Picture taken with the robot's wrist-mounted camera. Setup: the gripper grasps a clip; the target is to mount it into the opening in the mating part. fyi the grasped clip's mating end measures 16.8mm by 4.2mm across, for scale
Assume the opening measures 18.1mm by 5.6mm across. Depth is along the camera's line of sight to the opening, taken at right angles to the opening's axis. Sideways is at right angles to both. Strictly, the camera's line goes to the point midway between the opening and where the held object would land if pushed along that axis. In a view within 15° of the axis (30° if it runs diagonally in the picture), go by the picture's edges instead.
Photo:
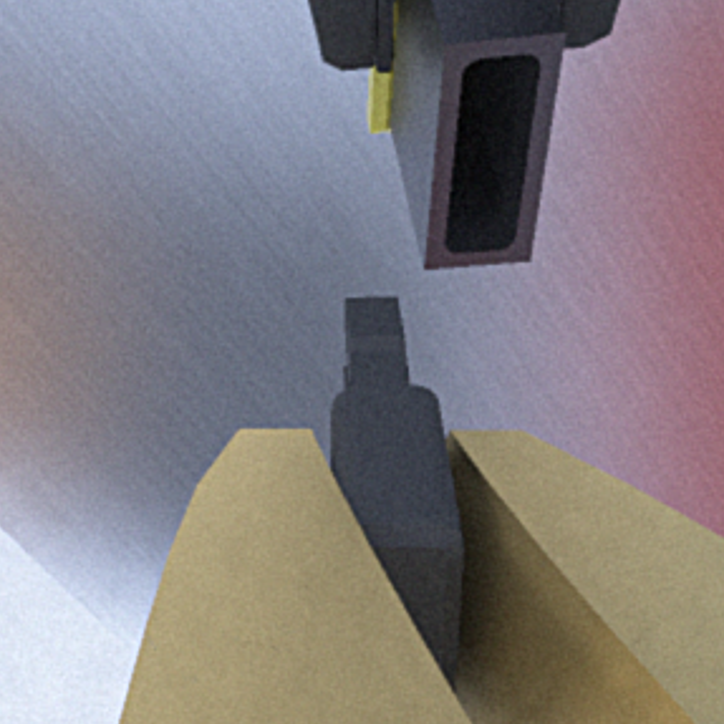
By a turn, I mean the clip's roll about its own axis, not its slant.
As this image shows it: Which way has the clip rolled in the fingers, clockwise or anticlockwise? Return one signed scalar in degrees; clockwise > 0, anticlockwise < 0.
-5
